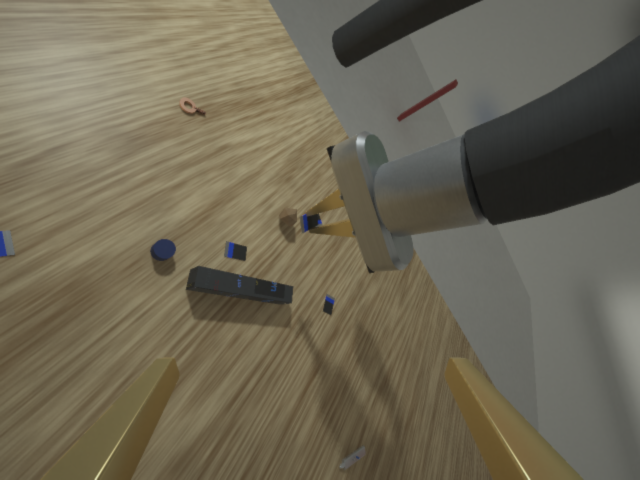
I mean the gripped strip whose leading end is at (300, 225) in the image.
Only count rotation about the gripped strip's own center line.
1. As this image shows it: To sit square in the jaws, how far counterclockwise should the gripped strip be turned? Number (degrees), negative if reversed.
19
